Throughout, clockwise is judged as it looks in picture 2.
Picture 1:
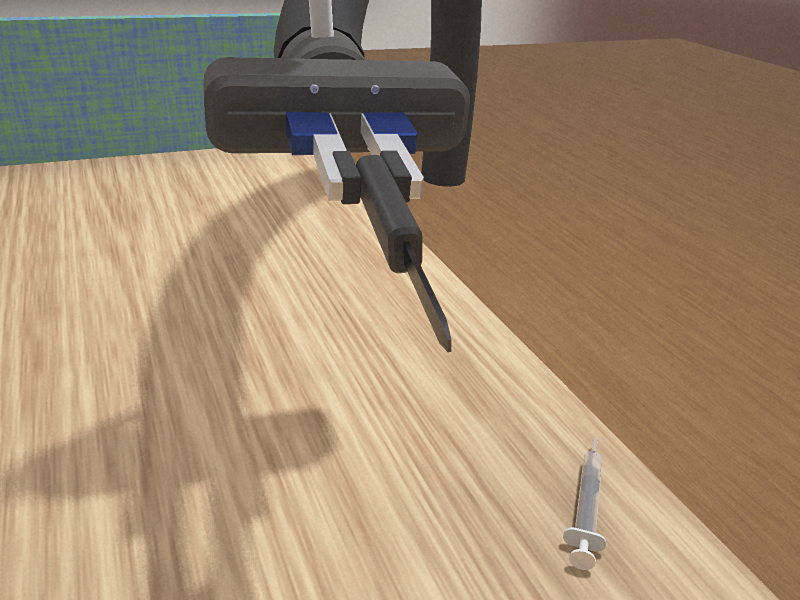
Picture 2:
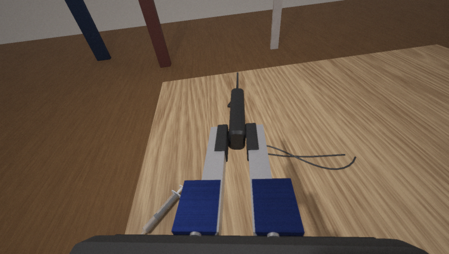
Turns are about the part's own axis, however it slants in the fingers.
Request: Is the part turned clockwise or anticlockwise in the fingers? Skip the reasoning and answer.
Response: clockwise
